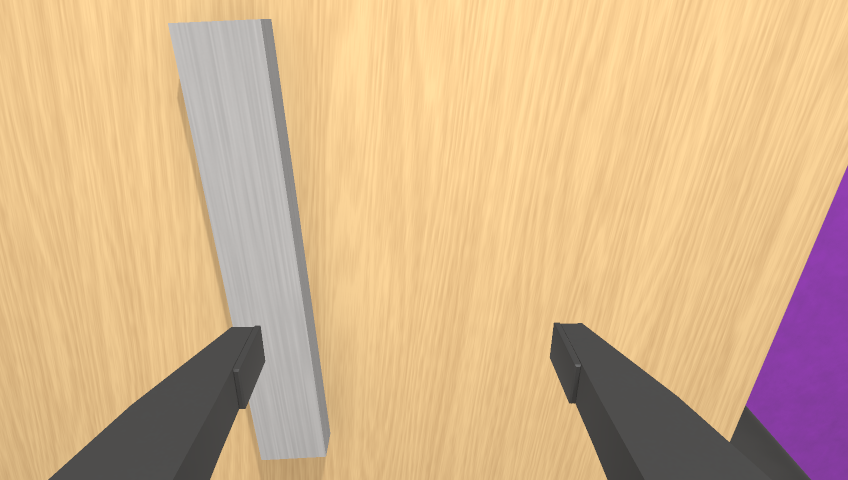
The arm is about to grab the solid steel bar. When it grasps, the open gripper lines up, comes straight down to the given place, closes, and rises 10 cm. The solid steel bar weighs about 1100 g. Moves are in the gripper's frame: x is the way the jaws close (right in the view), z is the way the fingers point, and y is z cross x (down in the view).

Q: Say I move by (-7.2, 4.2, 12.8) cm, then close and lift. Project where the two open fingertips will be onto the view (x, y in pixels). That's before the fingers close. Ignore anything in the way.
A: (191, 267) and (331, 266)

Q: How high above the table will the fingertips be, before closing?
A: 0.9 cm

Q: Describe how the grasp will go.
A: It's held firmly, and lifts cleanly.
